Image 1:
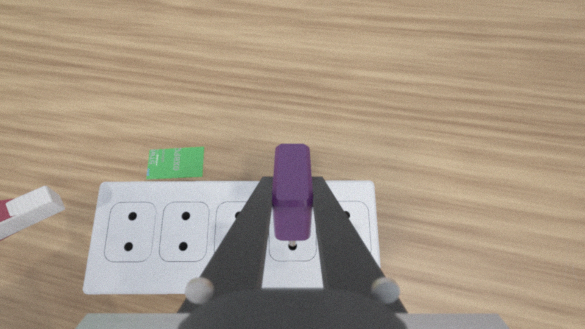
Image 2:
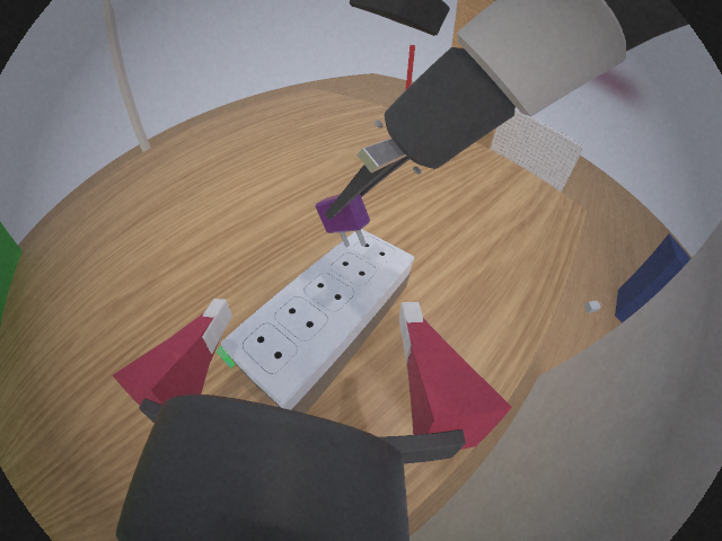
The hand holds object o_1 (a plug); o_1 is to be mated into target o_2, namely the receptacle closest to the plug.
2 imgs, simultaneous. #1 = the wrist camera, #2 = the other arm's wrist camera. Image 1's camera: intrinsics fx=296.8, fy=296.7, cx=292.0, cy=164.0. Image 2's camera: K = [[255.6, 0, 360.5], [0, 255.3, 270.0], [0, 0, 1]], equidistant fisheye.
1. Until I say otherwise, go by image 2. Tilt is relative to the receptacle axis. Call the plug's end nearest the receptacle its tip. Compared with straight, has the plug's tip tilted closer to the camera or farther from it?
Closer to the camera.

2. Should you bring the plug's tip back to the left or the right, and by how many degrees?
The left, 27°

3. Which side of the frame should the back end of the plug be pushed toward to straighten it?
Right
